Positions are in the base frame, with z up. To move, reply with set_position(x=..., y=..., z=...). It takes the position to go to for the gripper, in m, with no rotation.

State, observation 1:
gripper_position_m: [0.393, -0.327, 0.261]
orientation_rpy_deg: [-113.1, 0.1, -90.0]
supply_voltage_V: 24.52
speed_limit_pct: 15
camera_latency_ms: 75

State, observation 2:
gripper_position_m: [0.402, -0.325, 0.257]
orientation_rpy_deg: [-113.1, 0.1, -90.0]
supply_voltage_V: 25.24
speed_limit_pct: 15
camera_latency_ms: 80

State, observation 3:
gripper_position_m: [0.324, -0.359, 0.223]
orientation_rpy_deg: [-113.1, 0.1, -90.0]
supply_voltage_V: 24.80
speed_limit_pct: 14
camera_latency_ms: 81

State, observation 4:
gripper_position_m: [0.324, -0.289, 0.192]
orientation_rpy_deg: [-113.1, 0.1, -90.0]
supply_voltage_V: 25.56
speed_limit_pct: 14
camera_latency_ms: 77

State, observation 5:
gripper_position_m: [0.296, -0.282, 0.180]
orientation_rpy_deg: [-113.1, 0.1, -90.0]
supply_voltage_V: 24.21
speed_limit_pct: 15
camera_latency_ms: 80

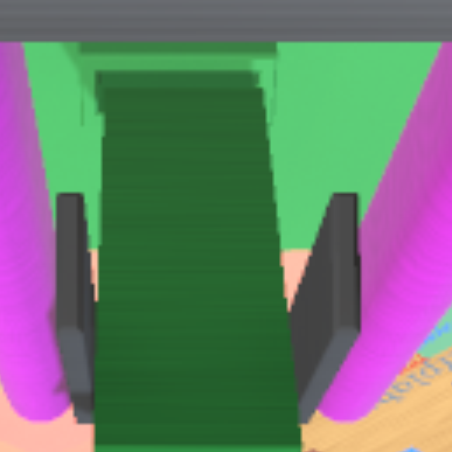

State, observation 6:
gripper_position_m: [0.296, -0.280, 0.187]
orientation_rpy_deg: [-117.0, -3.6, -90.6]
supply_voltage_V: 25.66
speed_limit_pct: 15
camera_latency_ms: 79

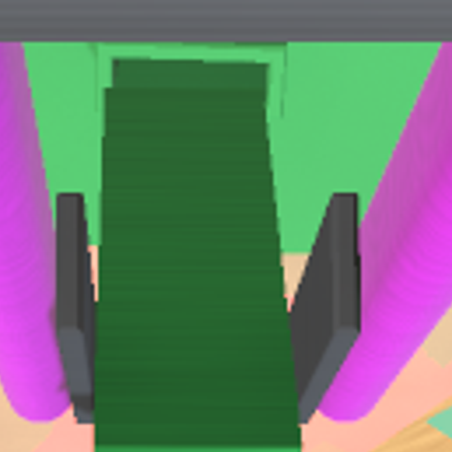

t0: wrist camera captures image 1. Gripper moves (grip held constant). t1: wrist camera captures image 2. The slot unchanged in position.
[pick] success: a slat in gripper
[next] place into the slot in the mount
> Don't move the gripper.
set_position(x=0.296, y=-0.280, z=0.187)
